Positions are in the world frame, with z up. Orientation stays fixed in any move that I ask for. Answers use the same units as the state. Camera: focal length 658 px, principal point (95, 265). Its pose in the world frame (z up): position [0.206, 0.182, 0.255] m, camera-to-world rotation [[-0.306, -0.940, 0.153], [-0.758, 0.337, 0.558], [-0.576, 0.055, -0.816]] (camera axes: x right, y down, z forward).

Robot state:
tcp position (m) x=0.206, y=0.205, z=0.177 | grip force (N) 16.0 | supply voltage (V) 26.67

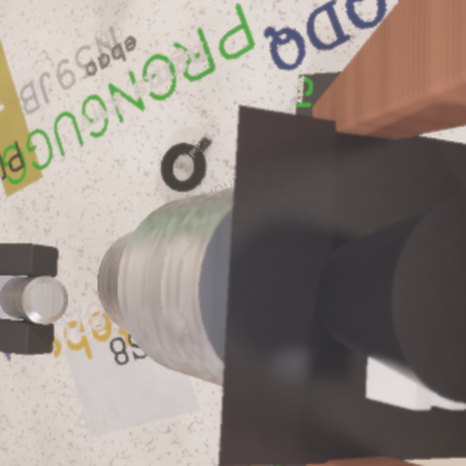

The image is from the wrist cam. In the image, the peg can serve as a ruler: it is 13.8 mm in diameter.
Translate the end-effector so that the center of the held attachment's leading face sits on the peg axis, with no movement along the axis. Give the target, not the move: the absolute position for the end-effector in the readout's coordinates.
x=0.201, y=0.207, z=0.178
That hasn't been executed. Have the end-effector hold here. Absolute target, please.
x=0.206, y=0.205, z=0.177
